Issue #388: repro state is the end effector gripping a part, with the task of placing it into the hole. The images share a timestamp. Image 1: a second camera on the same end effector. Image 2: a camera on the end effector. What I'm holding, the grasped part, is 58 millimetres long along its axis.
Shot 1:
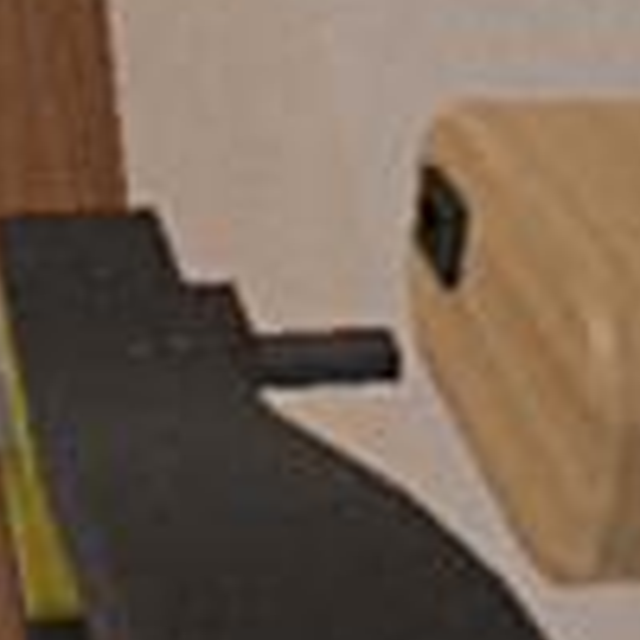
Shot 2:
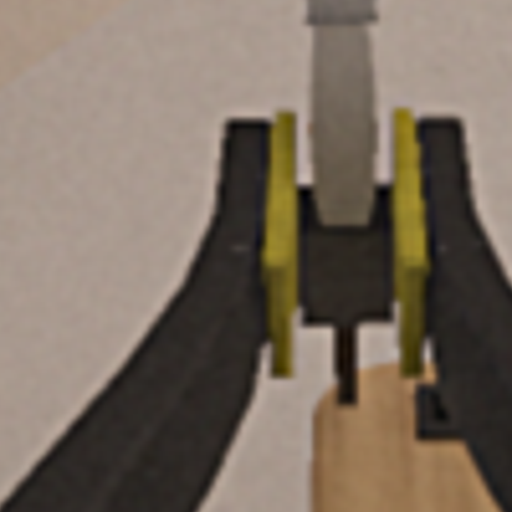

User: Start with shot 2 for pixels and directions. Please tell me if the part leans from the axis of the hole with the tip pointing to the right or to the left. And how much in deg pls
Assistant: right, 2°
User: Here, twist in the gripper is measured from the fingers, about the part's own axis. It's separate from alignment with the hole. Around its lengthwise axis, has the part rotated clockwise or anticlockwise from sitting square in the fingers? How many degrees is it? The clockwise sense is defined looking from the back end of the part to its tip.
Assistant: Unclear from this view: probably between 28° clockwise and 16° anticlockwise. A closer look or another angle would help.
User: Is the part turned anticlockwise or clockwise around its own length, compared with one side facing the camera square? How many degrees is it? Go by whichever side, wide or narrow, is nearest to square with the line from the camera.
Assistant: Unclear from this view: somewhere between 30° clockwise and 16° anticlockwise. I'd look again from closer, or from another side.
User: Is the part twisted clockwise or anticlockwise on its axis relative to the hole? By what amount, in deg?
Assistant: Can't tell exactly from this view: somewhere between 9° clockwise and 35° anticlockwise. A closer look or another angle would help.
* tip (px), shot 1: [396, 353]
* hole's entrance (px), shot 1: [432, 225]
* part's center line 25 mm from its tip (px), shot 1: [63, 373]
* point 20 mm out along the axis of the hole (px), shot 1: [161, 230]
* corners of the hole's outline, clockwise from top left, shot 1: [425, 191], [444, 221], [439, 260], [420, 230]
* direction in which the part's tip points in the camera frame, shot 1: [1.00, -0.06, -0.03]
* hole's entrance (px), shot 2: [447, 407]
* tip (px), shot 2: [346, 394]
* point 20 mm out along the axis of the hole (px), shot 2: [459, 241]
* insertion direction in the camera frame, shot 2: [-0.02, 0.87, 0.48]
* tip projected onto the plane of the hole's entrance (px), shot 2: [346, 407]
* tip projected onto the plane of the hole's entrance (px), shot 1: [417, 353]
